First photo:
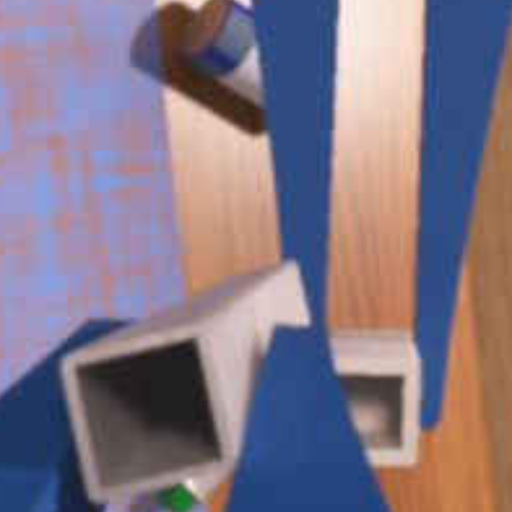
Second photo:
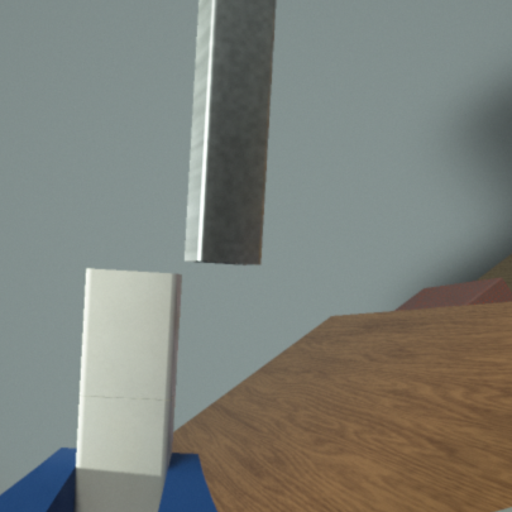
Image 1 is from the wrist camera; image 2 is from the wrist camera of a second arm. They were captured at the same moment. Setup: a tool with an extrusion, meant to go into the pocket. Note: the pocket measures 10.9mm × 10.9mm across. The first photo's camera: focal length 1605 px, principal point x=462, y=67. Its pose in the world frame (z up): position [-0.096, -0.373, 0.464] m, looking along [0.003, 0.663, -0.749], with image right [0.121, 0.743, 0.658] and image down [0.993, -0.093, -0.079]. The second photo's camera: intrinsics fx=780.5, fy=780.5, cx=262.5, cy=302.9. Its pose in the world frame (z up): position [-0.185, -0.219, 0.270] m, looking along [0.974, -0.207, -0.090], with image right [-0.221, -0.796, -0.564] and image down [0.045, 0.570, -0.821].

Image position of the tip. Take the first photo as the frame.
x=269, y=301
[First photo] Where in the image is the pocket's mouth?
x=366, y=411
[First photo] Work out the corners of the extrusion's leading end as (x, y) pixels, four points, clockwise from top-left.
x=227, y=275, x=295, y=259, x=310, y=327, x=243, y=343
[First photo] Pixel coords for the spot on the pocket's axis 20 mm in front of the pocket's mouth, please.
x=365, y=430
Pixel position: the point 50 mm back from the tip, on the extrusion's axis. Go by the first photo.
x=241, y=327
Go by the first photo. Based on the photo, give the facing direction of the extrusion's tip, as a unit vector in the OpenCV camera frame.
[-0.06, 0.09, 0.99]
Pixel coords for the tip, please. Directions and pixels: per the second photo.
x=221, y=263
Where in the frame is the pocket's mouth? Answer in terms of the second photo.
x=136, y=271
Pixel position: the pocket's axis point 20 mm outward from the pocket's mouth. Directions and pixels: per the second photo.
x=143, y=157
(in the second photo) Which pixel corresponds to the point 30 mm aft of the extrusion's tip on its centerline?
x=232, y=69
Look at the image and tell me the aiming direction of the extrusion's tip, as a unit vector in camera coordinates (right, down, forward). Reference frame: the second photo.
[-0.06, 1.00, 0.02]
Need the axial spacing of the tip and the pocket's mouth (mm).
2 mm
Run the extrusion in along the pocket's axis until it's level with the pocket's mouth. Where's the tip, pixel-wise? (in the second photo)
x=221, y=276
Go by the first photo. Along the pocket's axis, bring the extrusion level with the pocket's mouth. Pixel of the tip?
x=270, y=300
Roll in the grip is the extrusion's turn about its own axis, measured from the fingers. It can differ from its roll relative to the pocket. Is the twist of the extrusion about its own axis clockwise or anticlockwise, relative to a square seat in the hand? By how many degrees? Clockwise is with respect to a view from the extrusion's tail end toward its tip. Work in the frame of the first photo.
Anticlockwise, 15°
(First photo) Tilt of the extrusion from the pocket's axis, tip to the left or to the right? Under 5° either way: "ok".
ok
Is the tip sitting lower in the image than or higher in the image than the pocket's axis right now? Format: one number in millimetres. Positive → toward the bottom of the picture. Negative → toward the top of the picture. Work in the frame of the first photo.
-16
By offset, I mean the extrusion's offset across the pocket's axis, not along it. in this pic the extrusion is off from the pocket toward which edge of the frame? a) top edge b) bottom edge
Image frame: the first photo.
a
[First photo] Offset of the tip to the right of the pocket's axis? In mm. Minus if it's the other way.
-14
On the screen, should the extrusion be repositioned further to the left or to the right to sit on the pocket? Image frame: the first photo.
It should be repositioned further to the right.
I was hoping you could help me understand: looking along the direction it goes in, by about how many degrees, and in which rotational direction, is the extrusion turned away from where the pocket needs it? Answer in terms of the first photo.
15° counterclockwise
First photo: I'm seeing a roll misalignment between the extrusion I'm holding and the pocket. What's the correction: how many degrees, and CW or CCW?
15° CW
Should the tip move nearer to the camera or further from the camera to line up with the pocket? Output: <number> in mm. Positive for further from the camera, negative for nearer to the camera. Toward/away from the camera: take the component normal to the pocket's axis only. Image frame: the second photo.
16
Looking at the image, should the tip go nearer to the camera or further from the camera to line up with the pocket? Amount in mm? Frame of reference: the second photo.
Further, 16 mm
